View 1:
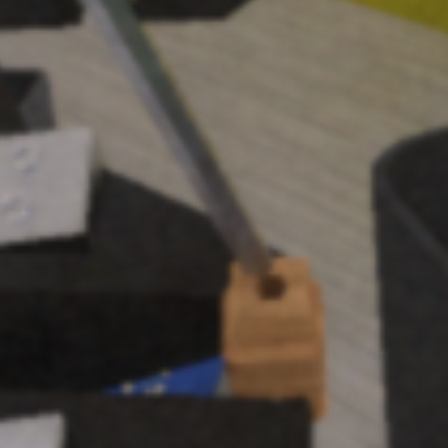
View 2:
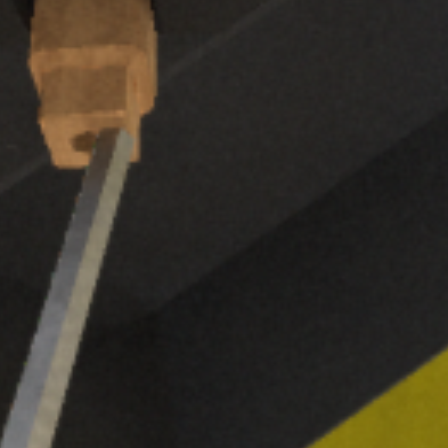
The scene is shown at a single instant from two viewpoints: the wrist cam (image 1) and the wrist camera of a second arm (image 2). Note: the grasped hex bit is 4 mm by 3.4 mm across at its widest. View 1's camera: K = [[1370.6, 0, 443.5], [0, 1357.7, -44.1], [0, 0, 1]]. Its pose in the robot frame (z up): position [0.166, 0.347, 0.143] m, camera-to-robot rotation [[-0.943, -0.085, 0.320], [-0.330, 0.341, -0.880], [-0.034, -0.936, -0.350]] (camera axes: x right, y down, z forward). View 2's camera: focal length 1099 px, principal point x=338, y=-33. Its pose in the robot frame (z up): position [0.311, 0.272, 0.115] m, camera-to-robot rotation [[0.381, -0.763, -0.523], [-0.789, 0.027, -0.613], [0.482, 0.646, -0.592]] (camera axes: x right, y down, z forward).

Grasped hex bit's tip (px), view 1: x=259, y=265
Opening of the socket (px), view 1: x=271, y=287
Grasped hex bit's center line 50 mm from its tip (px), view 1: x=130, y=40
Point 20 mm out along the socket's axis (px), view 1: x=261, y=183
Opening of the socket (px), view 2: x=90, y=143
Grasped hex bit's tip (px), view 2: x=116, y=138
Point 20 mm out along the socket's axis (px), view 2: x=77, y=345
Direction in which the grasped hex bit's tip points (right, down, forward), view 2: [0.06, -0.62, 0.78]
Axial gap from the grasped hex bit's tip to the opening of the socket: 1 mm
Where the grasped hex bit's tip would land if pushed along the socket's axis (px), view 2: x=116, y=133
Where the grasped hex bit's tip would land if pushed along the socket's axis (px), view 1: x=259, y=268
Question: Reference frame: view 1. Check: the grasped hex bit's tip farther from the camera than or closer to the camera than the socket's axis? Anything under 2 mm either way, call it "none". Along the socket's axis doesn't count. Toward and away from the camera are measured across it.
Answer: Farther
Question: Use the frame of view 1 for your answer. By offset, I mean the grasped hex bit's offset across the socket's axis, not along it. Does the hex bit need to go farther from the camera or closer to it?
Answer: Closer to the camera, by 3 mm.
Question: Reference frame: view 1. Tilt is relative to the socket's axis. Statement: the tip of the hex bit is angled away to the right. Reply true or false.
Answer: true
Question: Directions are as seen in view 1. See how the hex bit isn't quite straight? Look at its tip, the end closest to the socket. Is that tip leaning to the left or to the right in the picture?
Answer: Right
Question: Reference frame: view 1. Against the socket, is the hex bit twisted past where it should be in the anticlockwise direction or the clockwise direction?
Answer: clockwise
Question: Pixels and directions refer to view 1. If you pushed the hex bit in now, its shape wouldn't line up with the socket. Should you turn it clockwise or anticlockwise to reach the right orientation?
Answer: Turn it anticlockwise.
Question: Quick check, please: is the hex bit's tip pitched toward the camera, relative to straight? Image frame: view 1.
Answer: No
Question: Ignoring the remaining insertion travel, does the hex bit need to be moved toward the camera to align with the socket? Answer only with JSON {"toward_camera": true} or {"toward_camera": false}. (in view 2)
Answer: {"toward_camera": false}
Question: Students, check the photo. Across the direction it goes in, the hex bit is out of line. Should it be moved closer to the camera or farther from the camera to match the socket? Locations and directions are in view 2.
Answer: Farther
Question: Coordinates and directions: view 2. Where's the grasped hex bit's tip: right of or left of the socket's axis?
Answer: Right
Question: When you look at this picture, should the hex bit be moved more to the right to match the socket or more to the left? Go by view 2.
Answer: left
